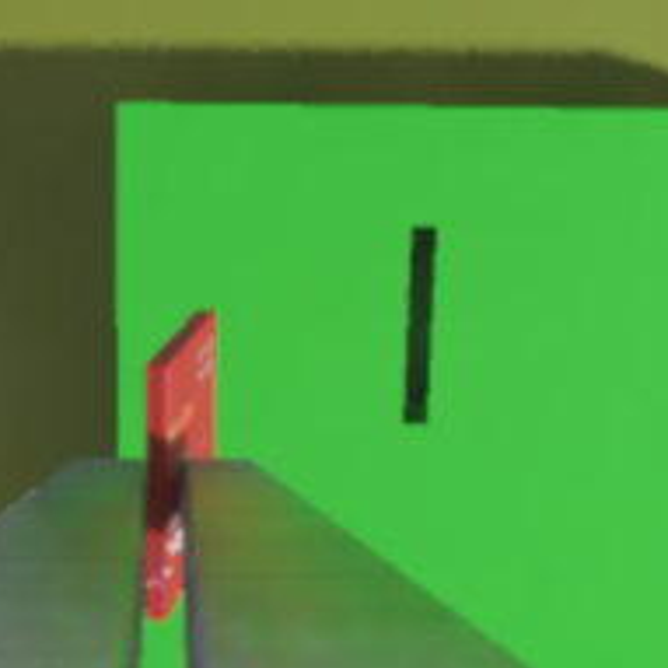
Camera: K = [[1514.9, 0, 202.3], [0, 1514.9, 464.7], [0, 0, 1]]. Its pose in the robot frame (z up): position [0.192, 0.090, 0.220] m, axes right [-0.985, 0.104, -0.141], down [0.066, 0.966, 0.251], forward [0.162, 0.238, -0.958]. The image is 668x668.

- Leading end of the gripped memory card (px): [206, 417]
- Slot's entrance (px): [419, 326]
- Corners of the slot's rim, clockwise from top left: [411, 225], [437, 226], [427, 425], [402, 423]
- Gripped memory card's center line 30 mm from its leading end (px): [160, 489]
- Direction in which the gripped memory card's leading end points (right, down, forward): [0.14, -0.25, 0.96]

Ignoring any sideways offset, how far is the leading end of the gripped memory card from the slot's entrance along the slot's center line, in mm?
Unclear from nearly end-on: probably 19 to 40 mm. A look from the side would settle it.
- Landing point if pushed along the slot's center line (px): [237, 367]

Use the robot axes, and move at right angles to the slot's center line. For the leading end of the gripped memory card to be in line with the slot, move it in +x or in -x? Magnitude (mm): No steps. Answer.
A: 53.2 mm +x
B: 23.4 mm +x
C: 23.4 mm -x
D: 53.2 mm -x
C

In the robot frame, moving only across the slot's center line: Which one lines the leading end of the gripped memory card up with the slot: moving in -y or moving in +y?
-y

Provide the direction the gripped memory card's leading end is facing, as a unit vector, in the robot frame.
[0.00, 0.00, -1.00]

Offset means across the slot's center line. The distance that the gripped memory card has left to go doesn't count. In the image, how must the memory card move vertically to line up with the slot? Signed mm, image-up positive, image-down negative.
+5.8 mm

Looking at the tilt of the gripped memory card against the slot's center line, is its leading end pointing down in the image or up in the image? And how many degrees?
0 degrees

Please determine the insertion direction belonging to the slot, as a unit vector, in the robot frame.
[0.00, 0.00, -1.00]
